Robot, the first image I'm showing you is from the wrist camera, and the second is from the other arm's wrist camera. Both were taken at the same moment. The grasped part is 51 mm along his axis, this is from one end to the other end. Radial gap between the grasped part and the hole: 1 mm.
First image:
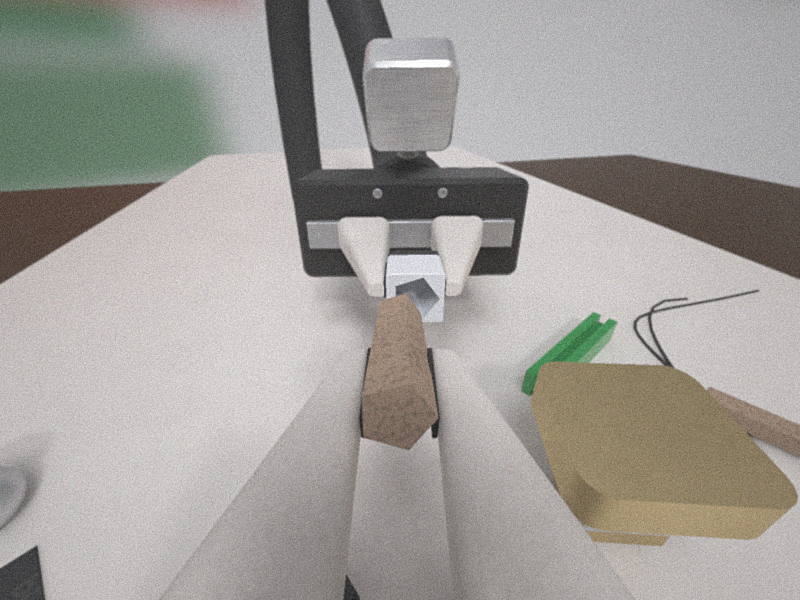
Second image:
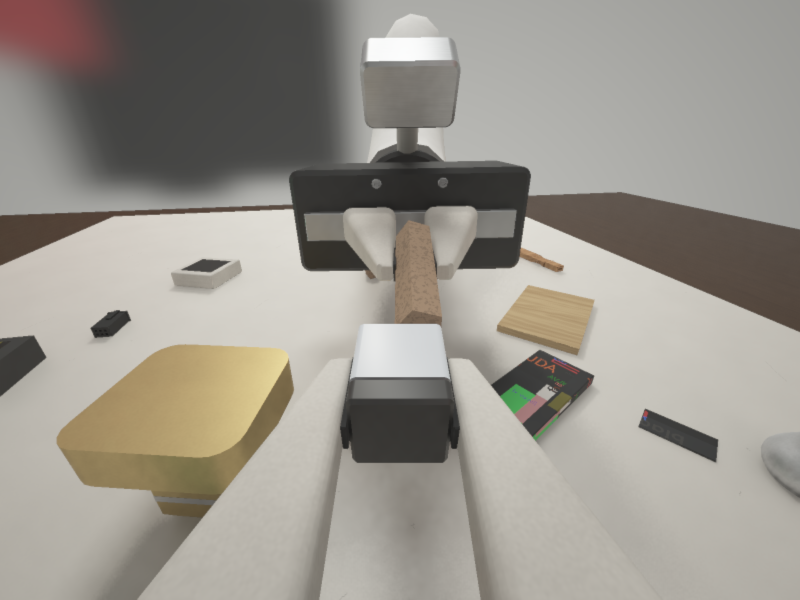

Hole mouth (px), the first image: [415, 299]
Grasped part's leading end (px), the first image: [398, 314]
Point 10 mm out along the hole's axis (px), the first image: [416, 313]
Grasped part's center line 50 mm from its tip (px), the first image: [396, 415]
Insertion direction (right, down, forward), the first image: [0.00, -0.45, 0.89]
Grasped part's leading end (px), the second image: [420, 328]
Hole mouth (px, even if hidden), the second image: [400, 353]
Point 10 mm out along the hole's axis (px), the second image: [400, 329]
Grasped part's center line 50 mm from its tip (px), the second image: [414, 237]
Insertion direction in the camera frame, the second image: [0.00, 0.52, -0.85]
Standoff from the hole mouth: 0.0106 m
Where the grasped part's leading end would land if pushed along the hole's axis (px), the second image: [422, 353]
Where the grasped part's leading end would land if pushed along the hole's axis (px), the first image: [398, 298]
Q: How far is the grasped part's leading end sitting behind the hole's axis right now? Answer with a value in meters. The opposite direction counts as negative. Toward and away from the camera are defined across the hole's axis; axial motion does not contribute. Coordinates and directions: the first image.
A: -0.0003
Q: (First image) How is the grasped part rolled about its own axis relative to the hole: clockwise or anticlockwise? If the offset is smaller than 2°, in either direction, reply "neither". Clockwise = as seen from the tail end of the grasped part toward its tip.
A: neither
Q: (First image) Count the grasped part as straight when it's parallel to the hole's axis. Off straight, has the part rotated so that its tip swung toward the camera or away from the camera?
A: Away from the camera
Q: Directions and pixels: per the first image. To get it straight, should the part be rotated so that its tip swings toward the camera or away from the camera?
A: Toward the camera
